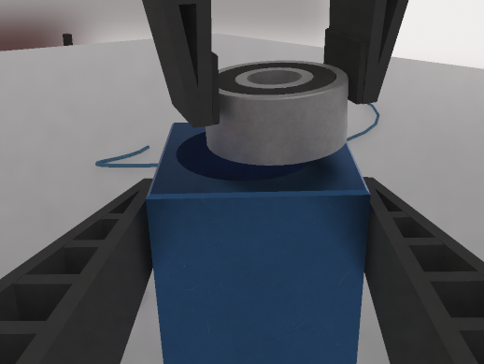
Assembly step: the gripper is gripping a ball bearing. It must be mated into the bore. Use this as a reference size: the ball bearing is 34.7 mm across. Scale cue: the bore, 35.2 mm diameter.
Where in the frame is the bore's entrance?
[246, 150]

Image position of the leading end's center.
[276, 137]

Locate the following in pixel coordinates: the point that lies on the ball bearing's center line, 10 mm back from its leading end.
[275, 98]

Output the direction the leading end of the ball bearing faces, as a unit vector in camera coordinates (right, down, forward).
[0.04, 0.92, 0.40]

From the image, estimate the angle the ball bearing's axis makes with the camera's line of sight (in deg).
69.1

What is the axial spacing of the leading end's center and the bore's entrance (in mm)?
3.9

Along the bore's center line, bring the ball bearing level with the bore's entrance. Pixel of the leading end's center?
[276, 151]

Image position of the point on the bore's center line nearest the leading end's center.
[246, 136]

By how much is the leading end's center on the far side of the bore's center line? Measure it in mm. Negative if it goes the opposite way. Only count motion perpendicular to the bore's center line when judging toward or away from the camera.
-0.9

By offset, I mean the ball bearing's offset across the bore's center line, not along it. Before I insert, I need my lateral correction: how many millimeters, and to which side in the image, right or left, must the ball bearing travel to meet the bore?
7.7 mm, left

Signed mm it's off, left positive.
-7.7 mm

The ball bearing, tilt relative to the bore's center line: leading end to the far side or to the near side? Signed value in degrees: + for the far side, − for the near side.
-0.8
